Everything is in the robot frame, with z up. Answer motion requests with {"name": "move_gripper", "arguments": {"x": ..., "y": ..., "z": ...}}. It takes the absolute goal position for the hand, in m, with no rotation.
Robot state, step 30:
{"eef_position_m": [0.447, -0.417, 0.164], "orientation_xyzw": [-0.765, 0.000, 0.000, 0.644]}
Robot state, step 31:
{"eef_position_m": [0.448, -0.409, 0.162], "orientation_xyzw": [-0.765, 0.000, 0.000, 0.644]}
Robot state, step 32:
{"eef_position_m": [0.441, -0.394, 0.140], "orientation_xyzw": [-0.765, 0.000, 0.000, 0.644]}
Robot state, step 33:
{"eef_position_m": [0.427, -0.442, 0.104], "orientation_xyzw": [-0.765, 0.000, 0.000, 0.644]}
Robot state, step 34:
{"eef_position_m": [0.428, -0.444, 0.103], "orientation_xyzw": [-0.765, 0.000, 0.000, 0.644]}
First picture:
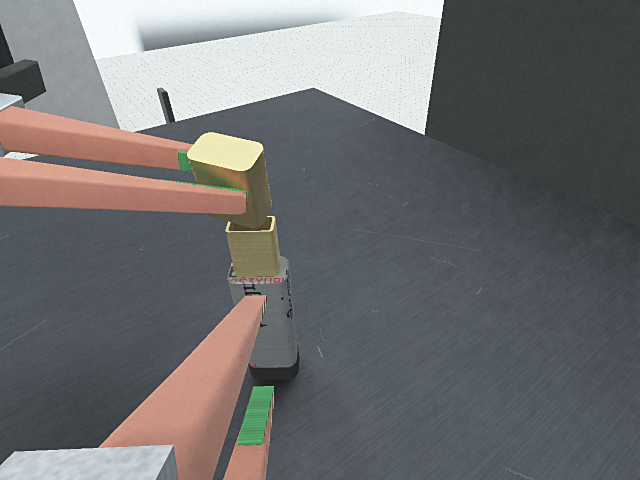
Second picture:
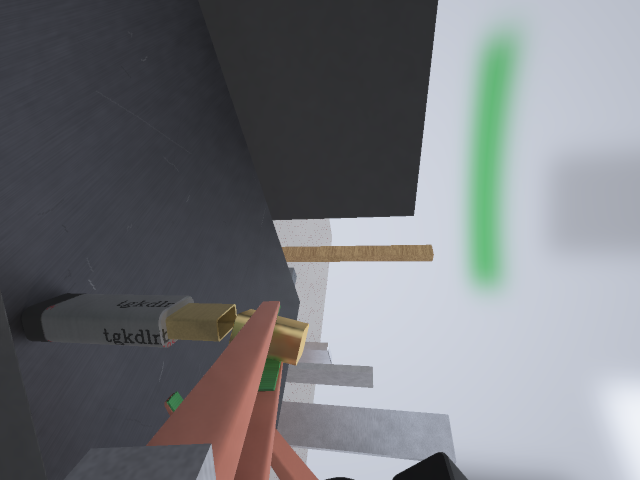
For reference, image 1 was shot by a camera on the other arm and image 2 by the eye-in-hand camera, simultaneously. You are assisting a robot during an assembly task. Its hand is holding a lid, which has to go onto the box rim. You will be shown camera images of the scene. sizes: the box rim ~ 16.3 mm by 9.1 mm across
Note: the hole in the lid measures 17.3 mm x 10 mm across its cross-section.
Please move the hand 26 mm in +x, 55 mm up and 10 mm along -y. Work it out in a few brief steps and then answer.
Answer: Now at [0.428, -0.444, 0.103]
Move by [0.026, -0.010, 0.055]
x: 0.428 + 0.026 = 0.454
y: -0.444 - 0.010 = -0.454
z: 0.103 + 0.055 = 0.158
So: {"name": "move_gripper", "arguments": {"x": 0.454, "y": -0.454, "z": 0.158}}
